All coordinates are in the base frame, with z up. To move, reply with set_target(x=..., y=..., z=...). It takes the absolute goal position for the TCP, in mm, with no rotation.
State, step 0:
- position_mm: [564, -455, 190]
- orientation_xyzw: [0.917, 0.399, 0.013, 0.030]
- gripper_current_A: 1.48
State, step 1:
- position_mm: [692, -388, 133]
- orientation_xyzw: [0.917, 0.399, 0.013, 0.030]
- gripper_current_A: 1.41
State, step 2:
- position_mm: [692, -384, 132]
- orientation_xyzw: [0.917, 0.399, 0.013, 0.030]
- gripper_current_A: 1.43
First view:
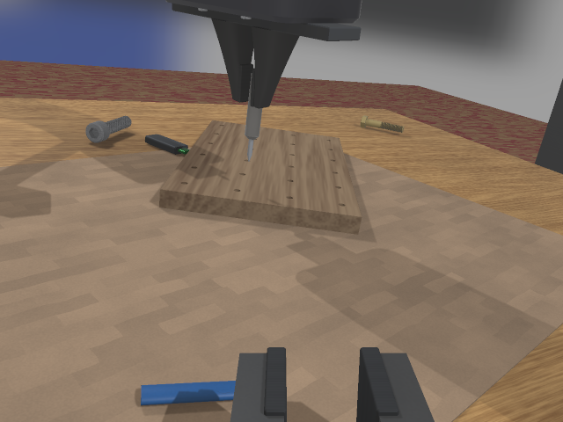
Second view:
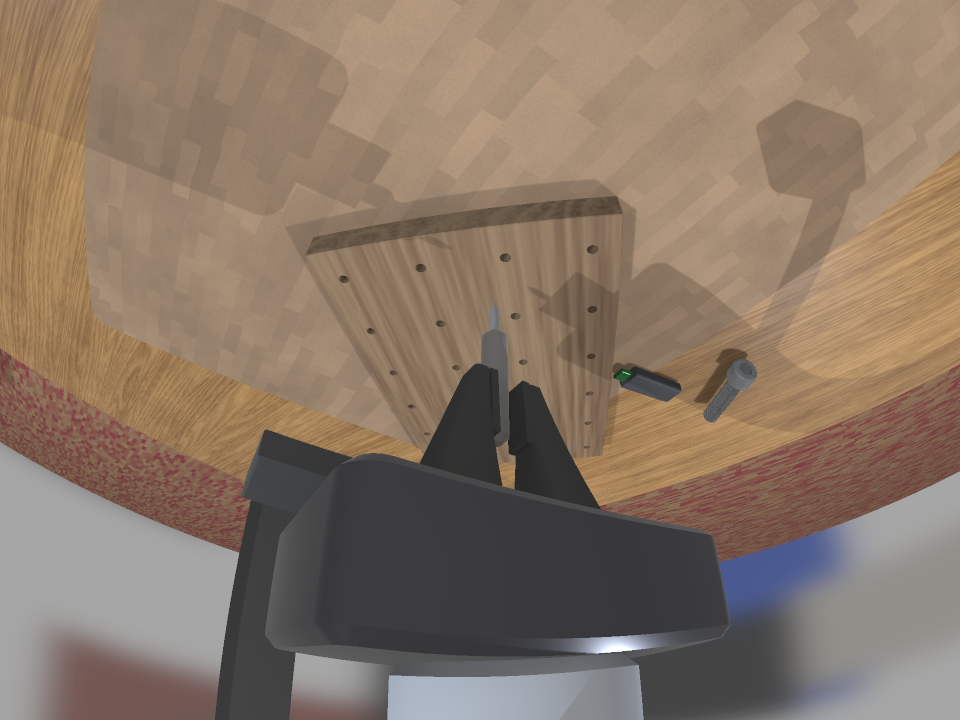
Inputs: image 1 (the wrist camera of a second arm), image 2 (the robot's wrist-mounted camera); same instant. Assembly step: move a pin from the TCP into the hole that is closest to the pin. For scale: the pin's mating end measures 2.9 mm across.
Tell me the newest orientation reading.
[0.917, 0.399, 0.013, 0.030]

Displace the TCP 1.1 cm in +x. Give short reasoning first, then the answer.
Now at [692, -384, 132]
Move by [11, 0, 0]
x: 692 + 11 = 703
y: -384 + 0 = -384
z: 132 + 0 = 132
Answer: set_target(x=703, y=-384, z=132)
